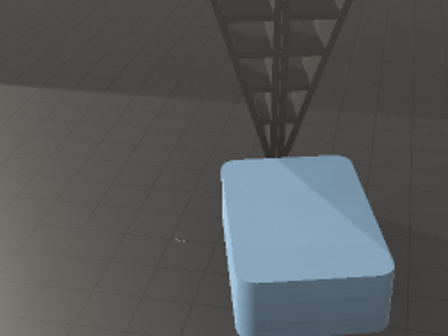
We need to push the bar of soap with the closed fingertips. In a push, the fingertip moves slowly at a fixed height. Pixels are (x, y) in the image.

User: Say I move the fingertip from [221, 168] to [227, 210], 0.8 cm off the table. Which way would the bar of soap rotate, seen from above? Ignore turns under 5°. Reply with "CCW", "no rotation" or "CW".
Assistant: CCW
